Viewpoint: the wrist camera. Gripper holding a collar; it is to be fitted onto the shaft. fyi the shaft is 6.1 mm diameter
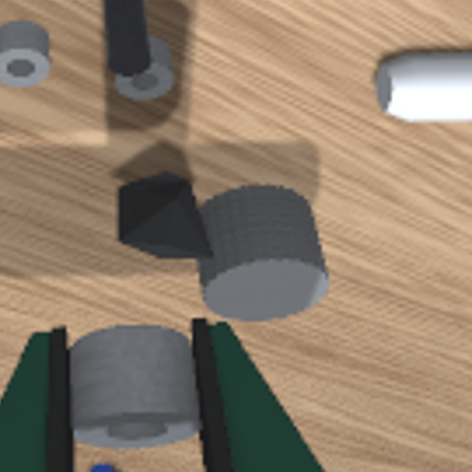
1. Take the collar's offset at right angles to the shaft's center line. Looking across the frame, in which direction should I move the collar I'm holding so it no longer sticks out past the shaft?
To the right.
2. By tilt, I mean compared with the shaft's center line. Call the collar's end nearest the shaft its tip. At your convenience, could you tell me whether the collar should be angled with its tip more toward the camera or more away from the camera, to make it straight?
Away
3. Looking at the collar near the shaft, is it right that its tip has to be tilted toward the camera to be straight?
No
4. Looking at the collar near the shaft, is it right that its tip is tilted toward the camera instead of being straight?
Yes
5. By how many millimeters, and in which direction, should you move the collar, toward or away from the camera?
3 mm toward the camera
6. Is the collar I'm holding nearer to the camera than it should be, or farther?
It's farther than it should be.
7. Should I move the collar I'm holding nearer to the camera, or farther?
I should move it nearer.
